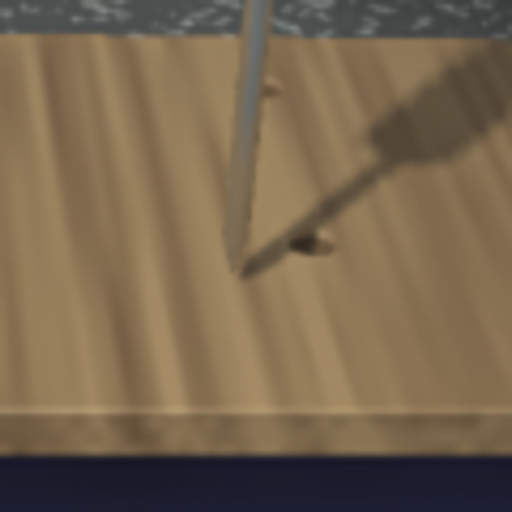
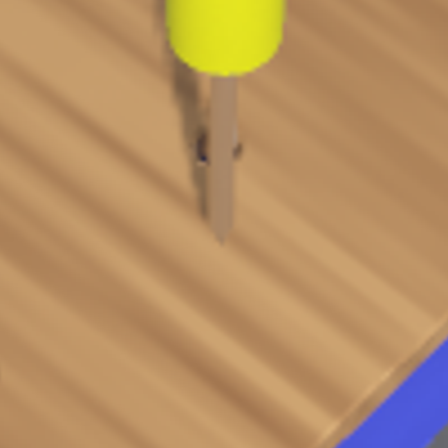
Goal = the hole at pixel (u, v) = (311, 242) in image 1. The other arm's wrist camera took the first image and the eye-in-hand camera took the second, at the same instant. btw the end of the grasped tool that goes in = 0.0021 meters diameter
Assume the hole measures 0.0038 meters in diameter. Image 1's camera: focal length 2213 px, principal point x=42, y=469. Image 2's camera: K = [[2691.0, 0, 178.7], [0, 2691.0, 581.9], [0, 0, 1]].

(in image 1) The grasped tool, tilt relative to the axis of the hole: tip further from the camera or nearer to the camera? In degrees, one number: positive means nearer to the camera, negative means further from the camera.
0
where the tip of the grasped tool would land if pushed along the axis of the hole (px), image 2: x=220, y=252
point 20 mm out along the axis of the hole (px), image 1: x=339, y=16

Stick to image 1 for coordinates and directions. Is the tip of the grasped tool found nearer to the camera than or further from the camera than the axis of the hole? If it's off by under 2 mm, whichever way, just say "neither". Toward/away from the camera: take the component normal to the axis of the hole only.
nearer

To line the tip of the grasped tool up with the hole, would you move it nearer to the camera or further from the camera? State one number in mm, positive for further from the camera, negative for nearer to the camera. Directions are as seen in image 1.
8.8
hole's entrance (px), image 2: x=217, y=144
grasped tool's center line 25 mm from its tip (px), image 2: x=224, y=63
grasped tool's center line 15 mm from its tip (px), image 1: x=249, y=98
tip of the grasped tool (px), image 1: x=232, y=271
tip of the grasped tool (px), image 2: x=220, y=243
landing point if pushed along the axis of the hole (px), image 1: x=230, y=286
